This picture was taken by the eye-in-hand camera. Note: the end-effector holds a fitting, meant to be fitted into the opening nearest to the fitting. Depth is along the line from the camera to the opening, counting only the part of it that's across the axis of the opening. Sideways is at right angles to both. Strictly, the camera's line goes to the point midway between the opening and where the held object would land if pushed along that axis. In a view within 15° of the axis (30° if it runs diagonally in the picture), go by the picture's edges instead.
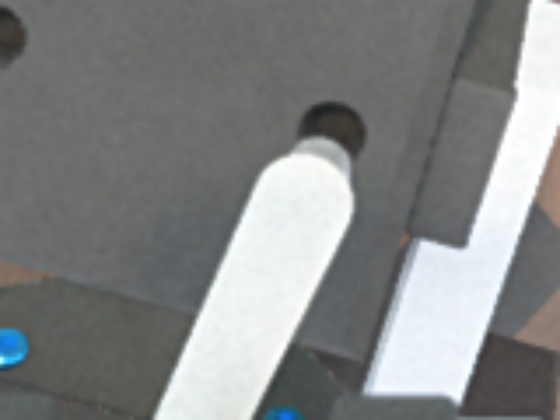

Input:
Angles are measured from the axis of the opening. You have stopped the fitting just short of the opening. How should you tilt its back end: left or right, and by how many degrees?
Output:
Right, 3°
